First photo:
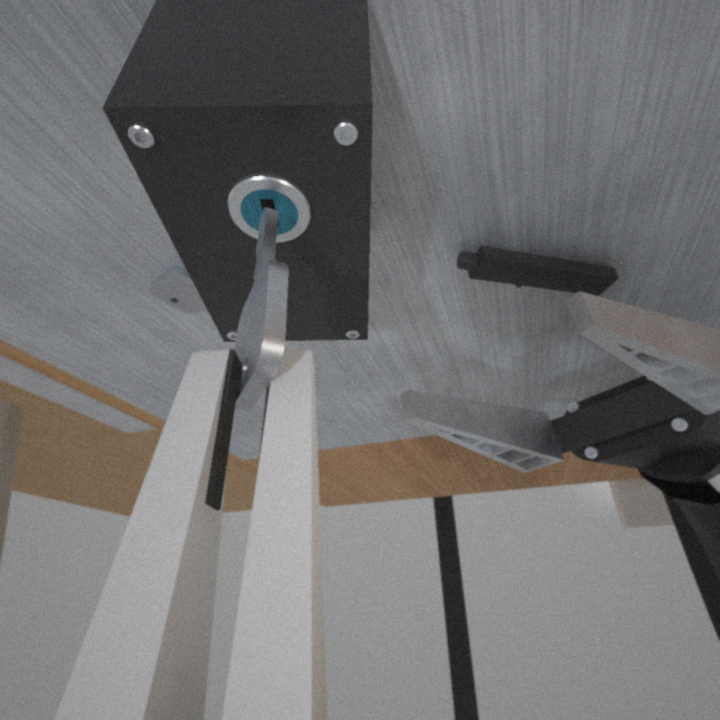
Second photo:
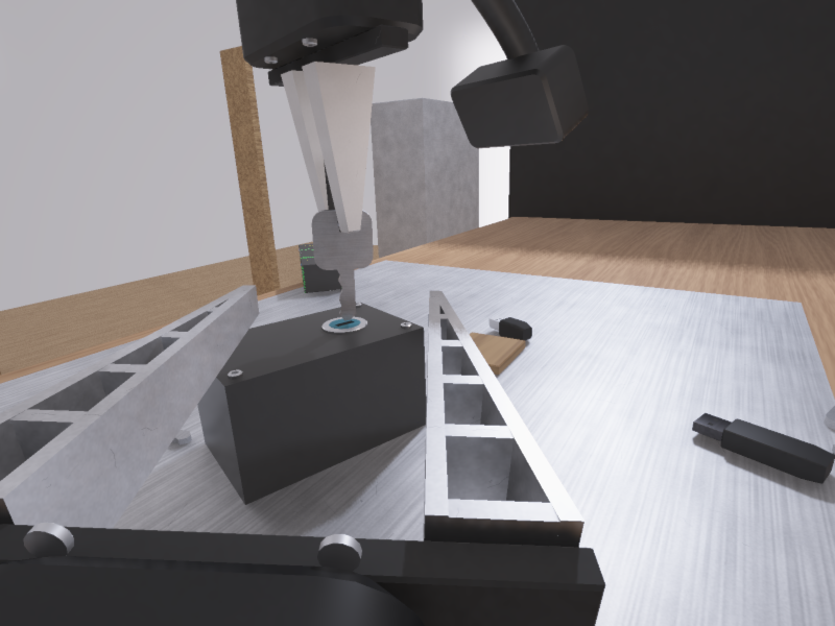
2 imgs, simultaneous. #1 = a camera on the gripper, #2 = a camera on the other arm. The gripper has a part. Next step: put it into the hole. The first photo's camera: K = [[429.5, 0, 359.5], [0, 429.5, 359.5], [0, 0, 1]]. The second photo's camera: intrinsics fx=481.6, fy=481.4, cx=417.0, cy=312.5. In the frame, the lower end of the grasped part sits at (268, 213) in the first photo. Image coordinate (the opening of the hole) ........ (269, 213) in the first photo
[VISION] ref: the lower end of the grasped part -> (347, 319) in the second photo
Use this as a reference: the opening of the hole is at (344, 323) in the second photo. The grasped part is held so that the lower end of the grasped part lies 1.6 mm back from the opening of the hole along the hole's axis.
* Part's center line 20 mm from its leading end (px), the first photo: (262, 275)
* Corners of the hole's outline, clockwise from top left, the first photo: (259, 199), (273, 198), (279, 226), (266, 226)
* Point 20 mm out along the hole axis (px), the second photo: (341, 280)
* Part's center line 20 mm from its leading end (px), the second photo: (344, 276)
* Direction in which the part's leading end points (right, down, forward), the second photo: [0.00, 0.94, 0.33]
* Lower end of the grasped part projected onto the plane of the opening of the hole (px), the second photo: (347, 322)
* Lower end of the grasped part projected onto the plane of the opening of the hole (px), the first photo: (268, 208)
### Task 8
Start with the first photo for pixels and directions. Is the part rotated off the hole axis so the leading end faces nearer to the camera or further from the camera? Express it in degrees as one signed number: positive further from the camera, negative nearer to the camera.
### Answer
1
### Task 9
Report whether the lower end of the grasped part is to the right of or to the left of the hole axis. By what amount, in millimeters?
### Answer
0.4 mm left
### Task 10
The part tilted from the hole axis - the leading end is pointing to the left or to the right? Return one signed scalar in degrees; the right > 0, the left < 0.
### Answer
-2
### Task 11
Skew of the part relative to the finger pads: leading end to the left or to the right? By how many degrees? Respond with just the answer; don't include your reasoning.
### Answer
2° left
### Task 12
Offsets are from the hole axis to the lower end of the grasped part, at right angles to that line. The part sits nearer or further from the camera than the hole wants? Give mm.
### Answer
Nearer, 1.3 mm.
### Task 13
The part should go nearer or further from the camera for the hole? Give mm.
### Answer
Further, 1.3 mm.
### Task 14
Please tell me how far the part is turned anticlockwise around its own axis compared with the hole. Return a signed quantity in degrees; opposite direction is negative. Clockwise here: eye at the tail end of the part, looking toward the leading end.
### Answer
-28
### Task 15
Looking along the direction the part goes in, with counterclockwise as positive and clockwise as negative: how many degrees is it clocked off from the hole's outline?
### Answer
-28°
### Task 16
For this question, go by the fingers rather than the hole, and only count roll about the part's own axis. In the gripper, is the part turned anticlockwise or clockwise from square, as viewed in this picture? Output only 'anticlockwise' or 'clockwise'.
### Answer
clockwise
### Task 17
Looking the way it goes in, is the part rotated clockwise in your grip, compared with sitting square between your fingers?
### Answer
Yes
